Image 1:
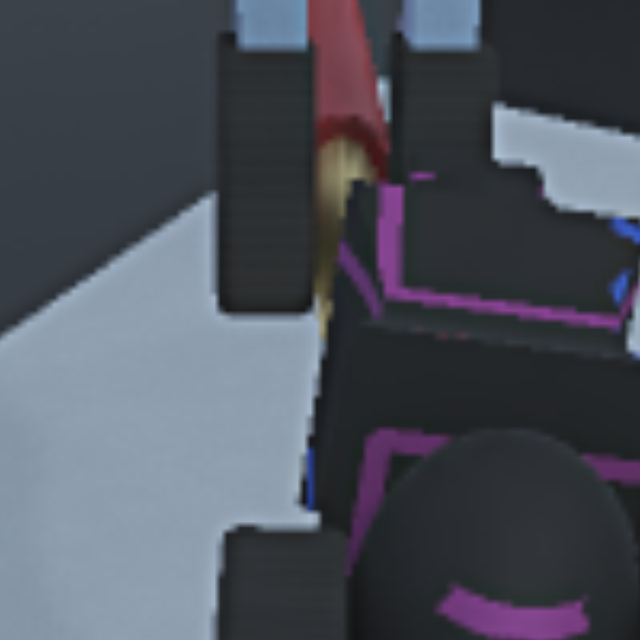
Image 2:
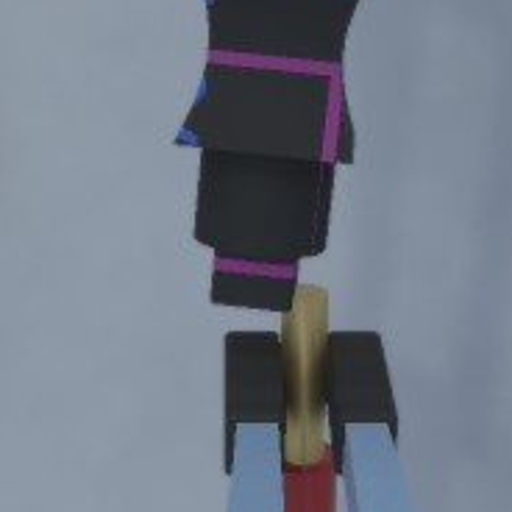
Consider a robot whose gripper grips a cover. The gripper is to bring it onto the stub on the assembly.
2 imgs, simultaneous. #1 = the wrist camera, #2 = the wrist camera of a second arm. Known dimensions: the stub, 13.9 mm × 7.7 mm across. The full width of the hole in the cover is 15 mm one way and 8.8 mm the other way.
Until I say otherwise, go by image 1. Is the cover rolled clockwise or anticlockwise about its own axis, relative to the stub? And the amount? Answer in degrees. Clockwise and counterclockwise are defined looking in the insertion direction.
Clockwise, 6 degrees
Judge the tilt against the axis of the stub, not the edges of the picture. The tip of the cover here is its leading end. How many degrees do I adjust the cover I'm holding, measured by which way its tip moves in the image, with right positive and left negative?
-4°
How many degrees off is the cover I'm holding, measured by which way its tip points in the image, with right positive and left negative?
4°
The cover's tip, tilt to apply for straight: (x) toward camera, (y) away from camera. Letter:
x
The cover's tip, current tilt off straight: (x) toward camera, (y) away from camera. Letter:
y
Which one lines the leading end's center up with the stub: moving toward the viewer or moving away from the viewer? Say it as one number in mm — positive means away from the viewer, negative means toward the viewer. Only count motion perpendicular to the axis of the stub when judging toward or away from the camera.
7.3
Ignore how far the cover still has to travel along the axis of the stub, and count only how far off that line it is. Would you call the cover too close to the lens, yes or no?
Yes
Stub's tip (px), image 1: (363, 329)
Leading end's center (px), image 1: (460, 248)
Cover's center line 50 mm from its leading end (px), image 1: (484, 517)
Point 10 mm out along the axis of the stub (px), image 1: (373, 382)
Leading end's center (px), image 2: (255, 292)
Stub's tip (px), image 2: (304, 292)
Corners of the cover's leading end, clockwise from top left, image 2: (222, 273), (297, 282), (290, 313), (208, 304)
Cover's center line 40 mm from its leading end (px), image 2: (281, 34)
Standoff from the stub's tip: 2.1 mm
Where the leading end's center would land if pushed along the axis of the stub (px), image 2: (254, 305)
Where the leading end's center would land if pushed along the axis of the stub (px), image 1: (457, 238)
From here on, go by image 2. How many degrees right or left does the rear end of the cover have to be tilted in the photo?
5° left.
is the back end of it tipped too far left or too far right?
right
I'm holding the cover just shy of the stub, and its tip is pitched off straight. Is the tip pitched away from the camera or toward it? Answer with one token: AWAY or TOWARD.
AWAY
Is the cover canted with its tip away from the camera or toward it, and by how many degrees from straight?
Tip away from the camera, 3°
